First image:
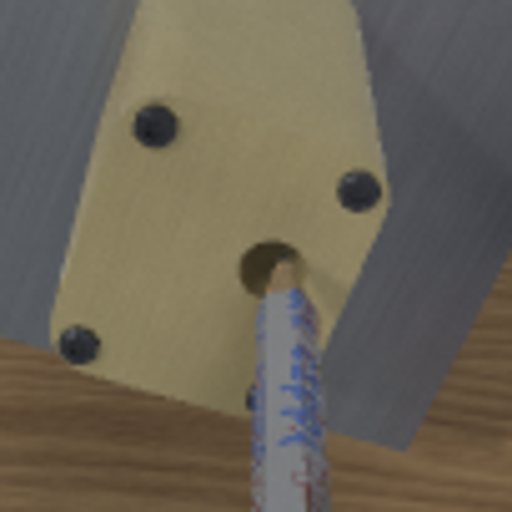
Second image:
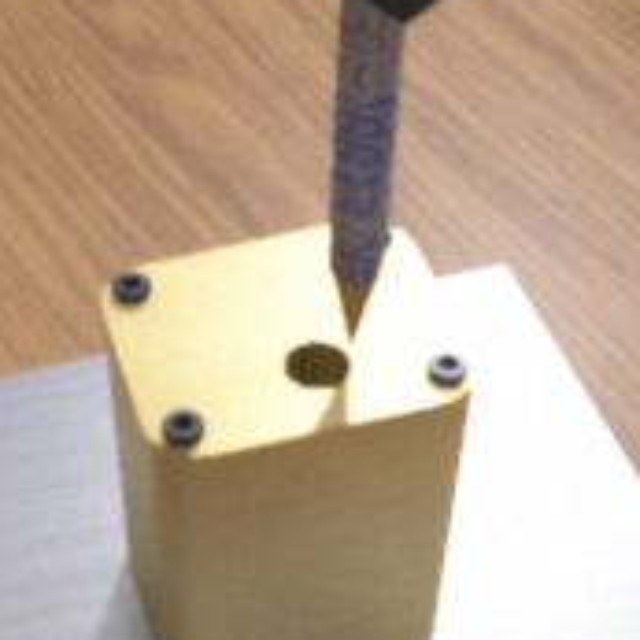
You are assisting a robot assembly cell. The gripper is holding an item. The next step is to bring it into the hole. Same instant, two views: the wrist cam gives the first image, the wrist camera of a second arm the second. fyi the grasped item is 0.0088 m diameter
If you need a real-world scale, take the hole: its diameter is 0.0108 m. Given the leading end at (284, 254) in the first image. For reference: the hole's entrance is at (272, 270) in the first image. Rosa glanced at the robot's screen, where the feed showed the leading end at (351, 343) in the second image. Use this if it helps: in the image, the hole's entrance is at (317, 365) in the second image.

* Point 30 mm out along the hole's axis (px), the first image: (274, 395)
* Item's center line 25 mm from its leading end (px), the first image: (287, 356)
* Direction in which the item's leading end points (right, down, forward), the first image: [0.02, -0.46, 0.89]
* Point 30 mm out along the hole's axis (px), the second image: (324, 210)
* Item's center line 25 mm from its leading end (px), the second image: (359, 213)
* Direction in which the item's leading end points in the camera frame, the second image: [0.06, 0.65, 0.76]
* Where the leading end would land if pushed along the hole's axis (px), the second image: (350, 357)
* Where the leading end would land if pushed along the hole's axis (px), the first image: (283, 243)
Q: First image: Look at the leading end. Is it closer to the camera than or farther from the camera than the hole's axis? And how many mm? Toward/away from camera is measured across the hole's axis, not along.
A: 5 mm closer
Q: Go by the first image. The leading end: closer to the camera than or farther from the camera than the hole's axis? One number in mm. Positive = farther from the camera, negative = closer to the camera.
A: -5
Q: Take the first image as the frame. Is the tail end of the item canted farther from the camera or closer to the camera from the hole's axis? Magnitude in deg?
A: 0°
